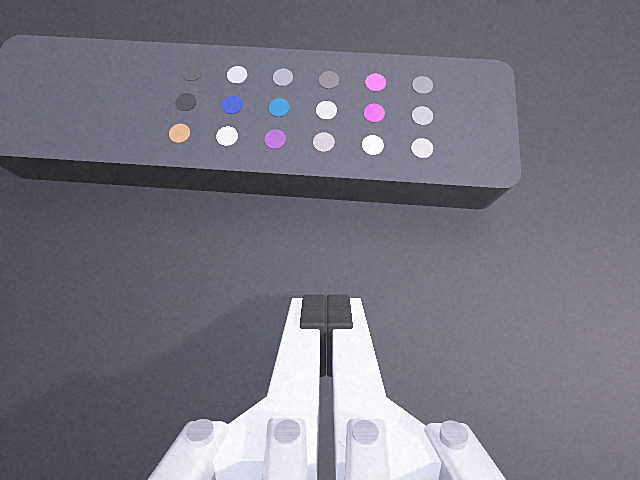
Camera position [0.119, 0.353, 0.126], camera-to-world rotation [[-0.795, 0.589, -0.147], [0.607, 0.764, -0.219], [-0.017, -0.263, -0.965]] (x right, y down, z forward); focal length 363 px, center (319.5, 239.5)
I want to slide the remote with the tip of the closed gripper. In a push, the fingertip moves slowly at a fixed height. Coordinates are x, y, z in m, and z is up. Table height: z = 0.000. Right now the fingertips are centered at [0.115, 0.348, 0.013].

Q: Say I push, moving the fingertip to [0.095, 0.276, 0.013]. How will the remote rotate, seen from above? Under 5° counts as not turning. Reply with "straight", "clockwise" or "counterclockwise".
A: straight

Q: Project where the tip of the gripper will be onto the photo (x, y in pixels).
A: [246, 117]

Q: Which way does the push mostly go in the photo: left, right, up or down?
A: up

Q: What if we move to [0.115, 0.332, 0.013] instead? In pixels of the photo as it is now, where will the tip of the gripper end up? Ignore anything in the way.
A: [294, 276]

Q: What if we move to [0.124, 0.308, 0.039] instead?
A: [202, 209]
